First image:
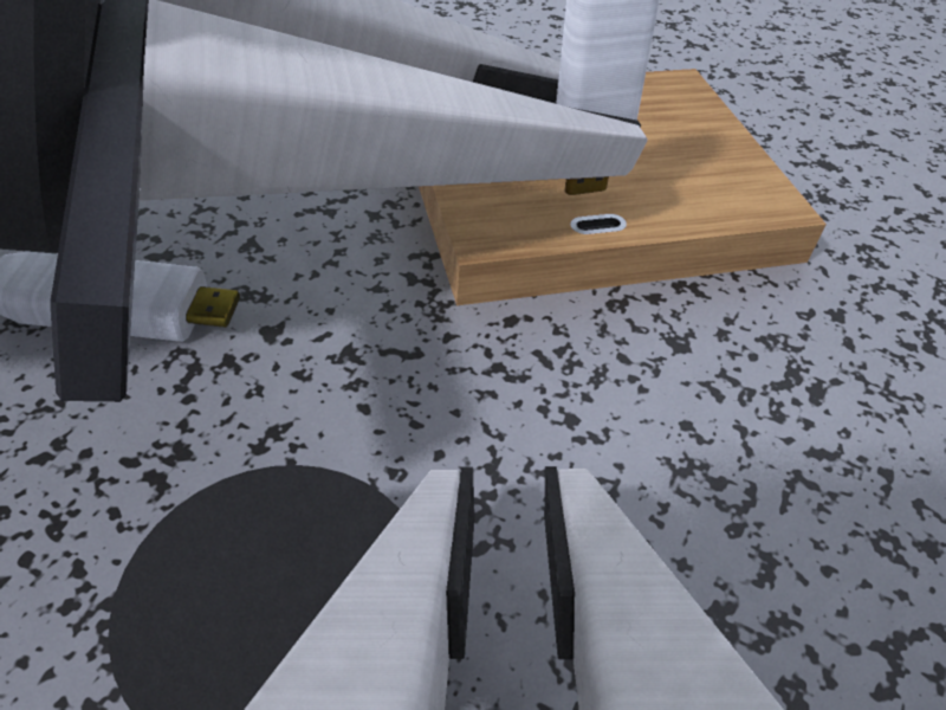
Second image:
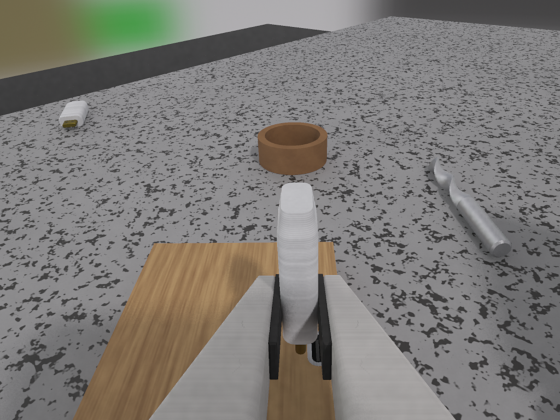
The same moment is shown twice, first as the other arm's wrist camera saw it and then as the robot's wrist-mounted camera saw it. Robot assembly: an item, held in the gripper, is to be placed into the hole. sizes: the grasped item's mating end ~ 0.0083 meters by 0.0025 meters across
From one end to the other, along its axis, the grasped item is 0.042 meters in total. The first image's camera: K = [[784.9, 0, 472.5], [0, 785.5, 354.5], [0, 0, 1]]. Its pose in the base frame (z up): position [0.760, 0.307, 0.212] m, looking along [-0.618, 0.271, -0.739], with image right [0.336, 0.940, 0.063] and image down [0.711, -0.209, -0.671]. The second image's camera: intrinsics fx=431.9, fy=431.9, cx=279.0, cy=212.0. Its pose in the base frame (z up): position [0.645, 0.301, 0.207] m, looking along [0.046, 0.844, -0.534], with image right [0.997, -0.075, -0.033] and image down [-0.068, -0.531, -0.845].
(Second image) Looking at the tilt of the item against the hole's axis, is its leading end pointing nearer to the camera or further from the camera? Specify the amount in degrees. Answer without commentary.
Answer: further, 3°
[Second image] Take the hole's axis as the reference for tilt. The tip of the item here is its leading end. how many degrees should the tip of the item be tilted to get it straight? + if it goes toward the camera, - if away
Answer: +3°
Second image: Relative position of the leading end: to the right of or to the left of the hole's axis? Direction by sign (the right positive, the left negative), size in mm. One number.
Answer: -4.2
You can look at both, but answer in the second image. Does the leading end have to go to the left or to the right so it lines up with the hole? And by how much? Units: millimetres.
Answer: right, 4.2 mm
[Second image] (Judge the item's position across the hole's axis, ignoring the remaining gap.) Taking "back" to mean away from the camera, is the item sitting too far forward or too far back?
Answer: too far forward
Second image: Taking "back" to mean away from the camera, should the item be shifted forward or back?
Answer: back
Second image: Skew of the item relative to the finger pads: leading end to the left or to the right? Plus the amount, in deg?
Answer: right, 1°
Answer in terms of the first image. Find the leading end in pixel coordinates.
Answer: (585, 190)
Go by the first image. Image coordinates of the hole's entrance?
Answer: (598, 224)
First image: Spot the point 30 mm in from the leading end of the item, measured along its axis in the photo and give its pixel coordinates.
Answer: (607, 35)
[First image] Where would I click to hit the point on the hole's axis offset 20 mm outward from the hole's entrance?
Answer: (619, 131)
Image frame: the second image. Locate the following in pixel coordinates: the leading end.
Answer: (300, 340)
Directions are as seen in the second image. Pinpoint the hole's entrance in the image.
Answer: (317, 348)
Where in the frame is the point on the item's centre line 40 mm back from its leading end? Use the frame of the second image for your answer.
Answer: (296, 204)
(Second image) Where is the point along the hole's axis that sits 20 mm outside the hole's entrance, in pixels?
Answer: (318, 288)
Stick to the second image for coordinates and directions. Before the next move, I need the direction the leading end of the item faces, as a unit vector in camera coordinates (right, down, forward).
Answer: [0.05, 0.82, 0.58]
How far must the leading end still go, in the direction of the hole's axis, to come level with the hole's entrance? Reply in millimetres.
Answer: 4.9 mm
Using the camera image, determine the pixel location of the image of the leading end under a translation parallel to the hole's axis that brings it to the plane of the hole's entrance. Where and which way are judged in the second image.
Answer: (300, 354)
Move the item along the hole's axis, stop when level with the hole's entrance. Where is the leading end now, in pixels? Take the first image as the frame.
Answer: (581, 211)
